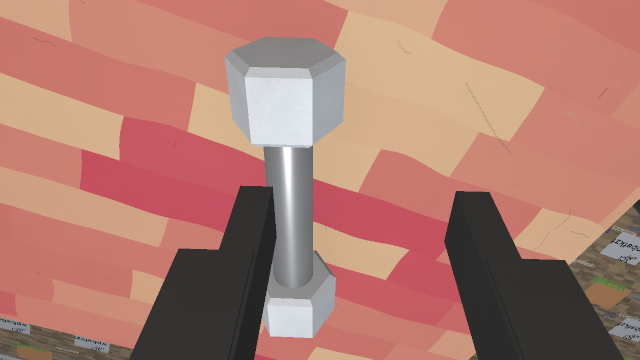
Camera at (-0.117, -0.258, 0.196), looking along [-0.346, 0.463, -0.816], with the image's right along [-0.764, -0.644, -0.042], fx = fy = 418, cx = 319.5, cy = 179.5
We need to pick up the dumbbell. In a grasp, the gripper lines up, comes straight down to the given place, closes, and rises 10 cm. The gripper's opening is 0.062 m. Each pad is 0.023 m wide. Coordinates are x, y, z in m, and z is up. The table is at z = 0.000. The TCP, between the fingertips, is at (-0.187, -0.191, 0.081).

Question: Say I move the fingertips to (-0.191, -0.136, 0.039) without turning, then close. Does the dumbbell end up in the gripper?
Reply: No.

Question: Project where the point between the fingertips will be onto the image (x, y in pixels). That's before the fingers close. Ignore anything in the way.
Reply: (289, 227)

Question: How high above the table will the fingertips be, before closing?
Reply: 0.039 m

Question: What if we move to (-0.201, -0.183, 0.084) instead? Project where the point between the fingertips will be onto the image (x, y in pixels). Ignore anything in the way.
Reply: (375, 250)

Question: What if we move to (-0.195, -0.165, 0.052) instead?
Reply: (332, 215)

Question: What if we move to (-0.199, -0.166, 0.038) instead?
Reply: (340, 199)

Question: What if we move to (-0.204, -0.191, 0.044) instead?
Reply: (386, 180)
